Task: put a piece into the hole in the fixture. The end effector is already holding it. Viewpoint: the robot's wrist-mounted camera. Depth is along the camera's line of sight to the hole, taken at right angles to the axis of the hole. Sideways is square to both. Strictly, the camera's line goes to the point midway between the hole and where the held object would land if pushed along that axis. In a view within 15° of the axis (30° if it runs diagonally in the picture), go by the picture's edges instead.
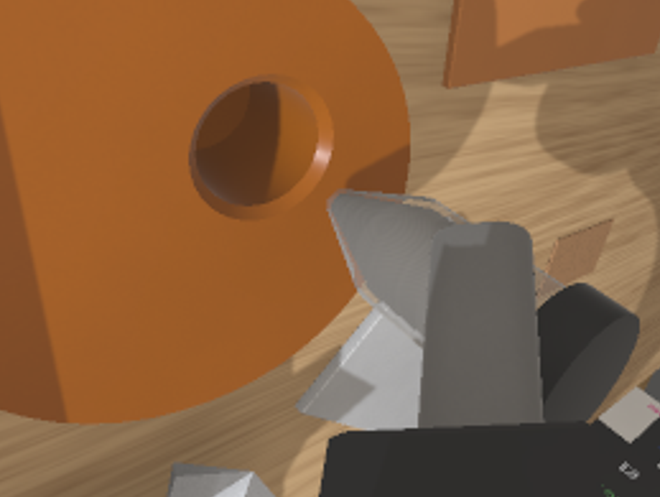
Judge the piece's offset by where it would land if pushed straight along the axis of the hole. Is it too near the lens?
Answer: No

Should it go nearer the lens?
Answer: Yes

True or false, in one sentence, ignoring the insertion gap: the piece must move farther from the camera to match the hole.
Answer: False, it must not move farther from the camera.
